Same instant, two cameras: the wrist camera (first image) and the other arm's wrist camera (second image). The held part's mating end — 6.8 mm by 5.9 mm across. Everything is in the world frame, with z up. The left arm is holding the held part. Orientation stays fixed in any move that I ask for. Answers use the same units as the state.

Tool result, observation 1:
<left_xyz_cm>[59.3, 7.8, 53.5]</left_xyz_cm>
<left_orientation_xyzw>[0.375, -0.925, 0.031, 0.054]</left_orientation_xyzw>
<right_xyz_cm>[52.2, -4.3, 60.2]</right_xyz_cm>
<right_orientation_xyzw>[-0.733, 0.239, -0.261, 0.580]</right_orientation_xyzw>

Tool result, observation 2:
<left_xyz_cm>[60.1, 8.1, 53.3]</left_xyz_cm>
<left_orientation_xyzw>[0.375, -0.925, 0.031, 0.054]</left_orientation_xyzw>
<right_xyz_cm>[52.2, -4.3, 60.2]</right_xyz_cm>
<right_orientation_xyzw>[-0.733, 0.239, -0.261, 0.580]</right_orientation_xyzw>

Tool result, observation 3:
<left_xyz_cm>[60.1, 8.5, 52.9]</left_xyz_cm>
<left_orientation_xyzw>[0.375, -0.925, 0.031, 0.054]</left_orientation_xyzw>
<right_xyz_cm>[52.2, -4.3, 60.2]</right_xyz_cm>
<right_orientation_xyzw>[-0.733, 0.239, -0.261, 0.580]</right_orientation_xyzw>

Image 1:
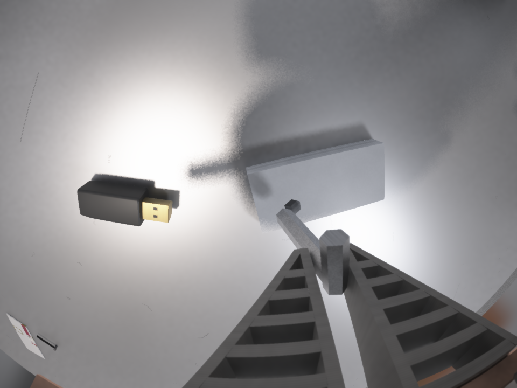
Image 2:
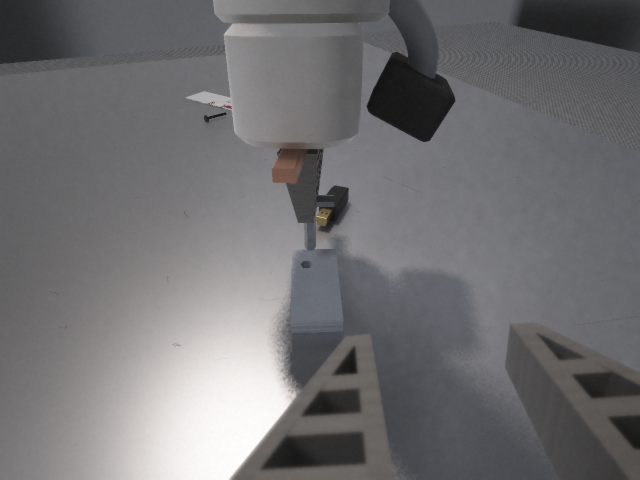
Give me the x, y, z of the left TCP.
[60.1, 8.5, 52.9]

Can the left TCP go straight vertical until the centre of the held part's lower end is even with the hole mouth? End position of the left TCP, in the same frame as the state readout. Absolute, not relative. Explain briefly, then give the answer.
Now at [60.1, 8.5, 52.9]
Move by [0.0, 0.0, -0.9]
x: 60.1 + 0.0 = 60.1
y: 8.5 + 0.0 = 8.5
z: 52.9 - 0.9 = 52.0
Final answer: [60.1, 8.5, 52.0]

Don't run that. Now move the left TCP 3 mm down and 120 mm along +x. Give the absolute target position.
[72.1, 8.5, 52.6]
